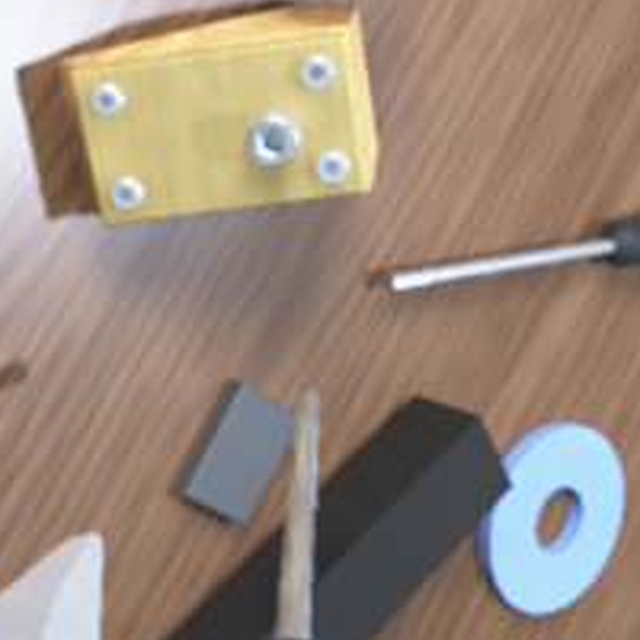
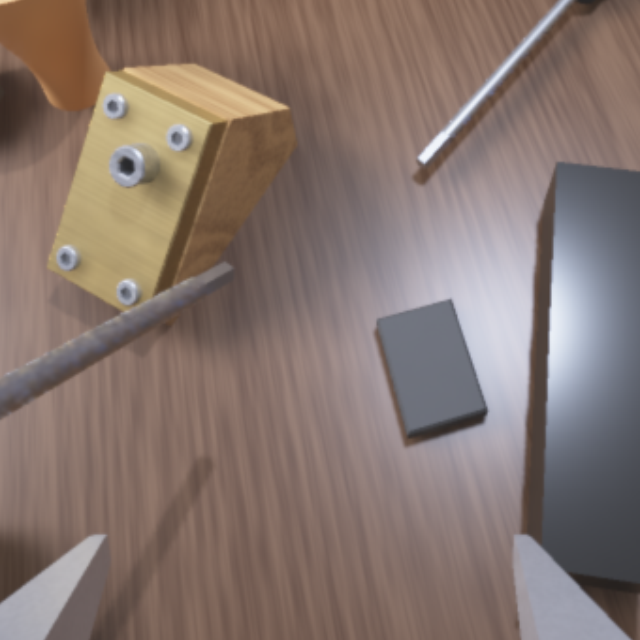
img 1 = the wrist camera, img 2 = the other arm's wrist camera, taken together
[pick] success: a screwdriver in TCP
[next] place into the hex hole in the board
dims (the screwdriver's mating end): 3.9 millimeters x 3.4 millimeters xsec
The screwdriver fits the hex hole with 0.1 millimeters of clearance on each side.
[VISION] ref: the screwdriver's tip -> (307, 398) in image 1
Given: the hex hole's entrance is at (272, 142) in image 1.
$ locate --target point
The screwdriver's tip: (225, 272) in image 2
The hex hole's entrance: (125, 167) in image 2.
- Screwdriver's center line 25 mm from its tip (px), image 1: (302, 473)
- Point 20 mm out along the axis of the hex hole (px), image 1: (258, 172)
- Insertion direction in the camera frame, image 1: [0.00, -0.34, 0.94]
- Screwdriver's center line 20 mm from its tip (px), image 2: (160, 309)
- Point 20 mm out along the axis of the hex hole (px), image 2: (55, 184)
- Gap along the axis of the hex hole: 22.2 mm
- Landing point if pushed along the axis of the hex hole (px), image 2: (285, 240)
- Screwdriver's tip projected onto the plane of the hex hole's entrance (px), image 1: (316, 348)
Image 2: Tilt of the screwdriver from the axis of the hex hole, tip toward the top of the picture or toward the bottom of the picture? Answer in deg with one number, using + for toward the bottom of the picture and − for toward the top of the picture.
0.0
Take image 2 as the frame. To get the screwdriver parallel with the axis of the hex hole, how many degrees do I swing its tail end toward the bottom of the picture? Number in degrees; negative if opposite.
0.0
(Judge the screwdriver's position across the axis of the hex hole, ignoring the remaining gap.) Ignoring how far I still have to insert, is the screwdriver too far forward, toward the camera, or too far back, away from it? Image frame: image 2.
It's too far forward.
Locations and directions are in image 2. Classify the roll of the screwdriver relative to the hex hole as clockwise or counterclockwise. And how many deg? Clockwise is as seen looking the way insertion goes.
Hard to tell from this view: somewhere between 24.0° clockwise and 4.0° counterclockwise. I'd look again from closer, or from another side.
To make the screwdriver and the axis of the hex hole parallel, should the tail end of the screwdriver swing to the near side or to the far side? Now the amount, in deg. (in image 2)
Far side, 3.6°
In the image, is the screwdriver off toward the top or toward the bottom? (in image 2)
Bottom
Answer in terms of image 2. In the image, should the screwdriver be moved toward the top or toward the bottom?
Top
